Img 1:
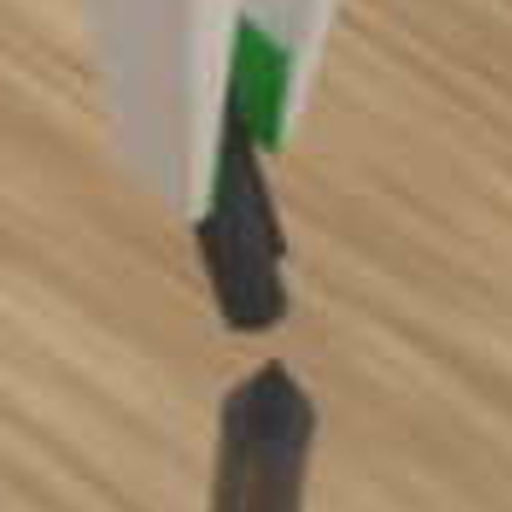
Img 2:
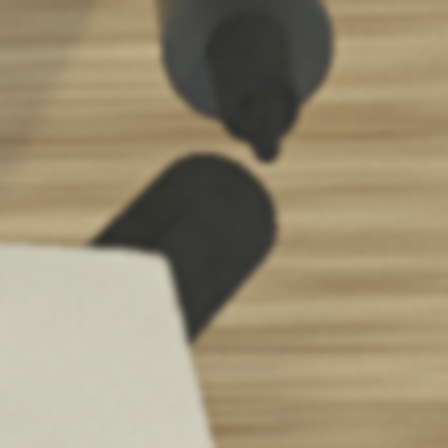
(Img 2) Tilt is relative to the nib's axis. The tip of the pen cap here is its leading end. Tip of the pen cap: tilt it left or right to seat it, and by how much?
Left by 24.0°
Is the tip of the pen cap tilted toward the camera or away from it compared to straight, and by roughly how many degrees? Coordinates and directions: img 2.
Away from the camera, 8.7°
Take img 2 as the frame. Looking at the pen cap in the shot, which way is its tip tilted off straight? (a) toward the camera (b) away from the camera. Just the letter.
b
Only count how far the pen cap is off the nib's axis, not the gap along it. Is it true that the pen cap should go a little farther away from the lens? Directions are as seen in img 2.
Yes
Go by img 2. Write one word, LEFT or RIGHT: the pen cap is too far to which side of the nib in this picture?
LEFT
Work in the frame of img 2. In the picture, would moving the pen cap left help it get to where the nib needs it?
No
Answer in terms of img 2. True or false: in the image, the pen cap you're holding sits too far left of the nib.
True
